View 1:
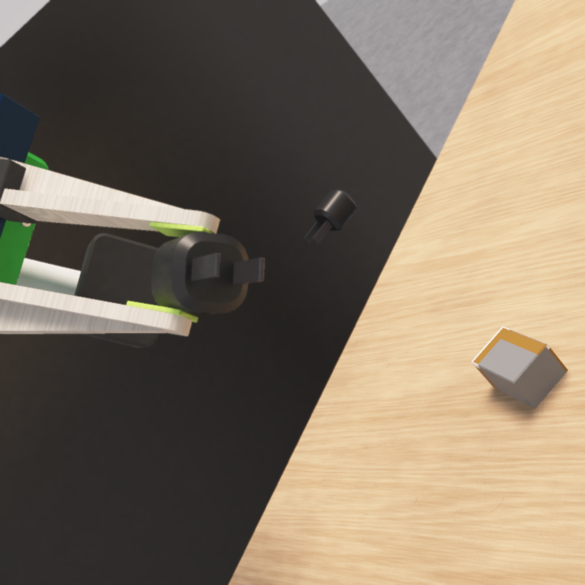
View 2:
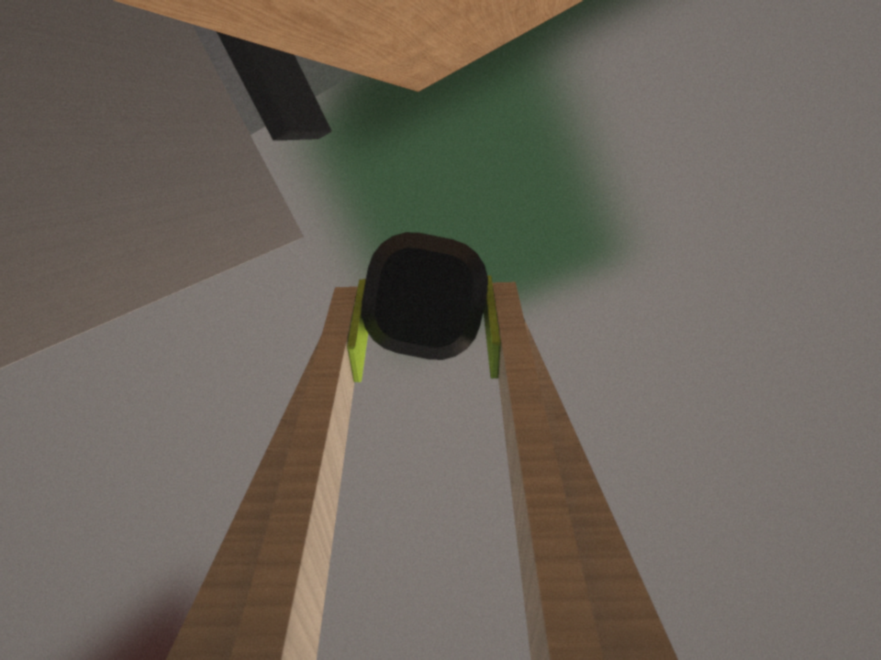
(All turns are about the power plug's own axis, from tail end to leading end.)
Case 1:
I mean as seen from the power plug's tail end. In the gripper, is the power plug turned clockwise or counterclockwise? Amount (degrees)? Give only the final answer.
Clockwise, 13°
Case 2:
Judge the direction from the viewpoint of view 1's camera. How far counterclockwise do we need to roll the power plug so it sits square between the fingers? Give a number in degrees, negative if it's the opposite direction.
-13
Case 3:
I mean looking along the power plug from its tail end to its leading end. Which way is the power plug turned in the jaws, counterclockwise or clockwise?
Clockwise
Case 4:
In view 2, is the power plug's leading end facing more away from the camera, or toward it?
Away
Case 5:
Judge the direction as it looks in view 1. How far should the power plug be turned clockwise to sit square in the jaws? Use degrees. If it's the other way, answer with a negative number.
13
